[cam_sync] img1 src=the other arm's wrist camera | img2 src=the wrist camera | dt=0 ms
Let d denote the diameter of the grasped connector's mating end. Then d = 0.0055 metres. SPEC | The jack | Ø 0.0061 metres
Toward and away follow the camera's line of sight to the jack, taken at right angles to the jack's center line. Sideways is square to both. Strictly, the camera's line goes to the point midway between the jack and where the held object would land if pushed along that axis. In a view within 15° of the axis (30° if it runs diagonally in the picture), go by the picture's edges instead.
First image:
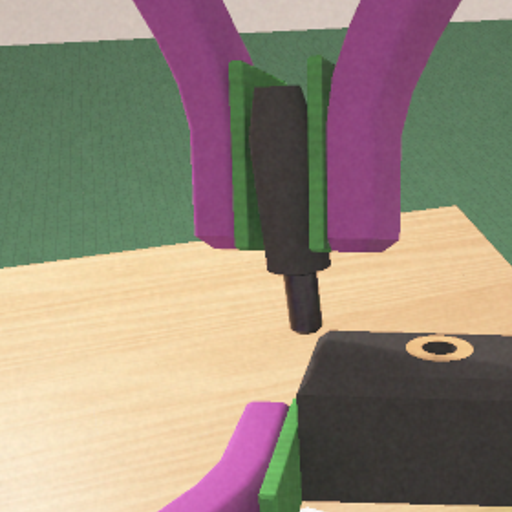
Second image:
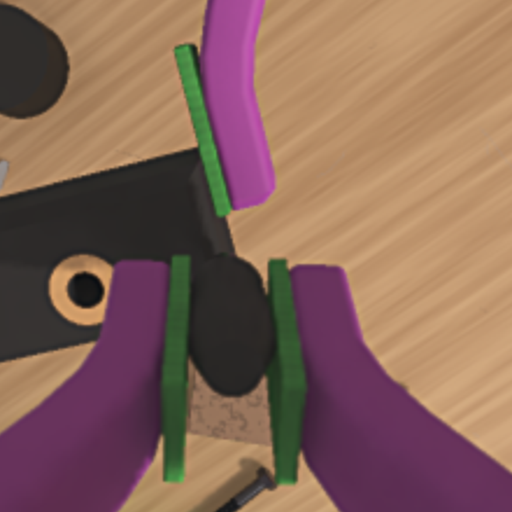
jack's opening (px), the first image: [439, 348]
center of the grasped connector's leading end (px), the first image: [307, 330]
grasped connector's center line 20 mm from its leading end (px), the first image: [292, 210]
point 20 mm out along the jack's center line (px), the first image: [444, 229]
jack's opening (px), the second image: [85, 290]
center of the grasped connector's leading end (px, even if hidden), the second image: [225, 268]
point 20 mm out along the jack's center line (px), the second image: [54, 337]
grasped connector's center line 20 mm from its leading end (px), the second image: [229, 313]
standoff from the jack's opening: 2.0 mm
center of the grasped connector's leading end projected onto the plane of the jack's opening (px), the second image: [226, 264]
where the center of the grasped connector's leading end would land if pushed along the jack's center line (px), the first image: [307, 342]
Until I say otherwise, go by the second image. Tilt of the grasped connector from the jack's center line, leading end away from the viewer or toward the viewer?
away
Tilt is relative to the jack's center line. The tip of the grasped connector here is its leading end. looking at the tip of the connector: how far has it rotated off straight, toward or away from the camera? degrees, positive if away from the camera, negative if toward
+2°
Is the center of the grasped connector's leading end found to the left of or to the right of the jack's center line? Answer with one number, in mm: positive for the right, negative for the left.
+18.3
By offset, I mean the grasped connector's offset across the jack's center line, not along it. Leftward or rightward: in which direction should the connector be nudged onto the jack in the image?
Leftward
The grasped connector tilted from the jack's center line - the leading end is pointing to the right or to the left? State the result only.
left
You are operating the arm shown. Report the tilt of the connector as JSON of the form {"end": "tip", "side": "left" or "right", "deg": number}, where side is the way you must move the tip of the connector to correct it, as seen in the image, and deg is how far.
{"end": "tip", "side": "right", "deg": 4}
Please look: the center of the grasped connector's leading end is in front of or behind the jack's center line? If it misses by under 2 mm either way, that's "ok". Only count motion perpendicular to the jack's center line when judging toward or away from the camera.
in front
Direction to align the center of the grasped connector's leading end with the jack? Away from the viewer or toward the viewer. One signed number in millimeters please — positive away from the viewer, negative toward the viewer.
+13.0
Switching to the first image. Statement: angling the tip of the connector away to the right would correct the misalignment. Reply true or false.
false
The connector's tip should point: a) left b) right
a
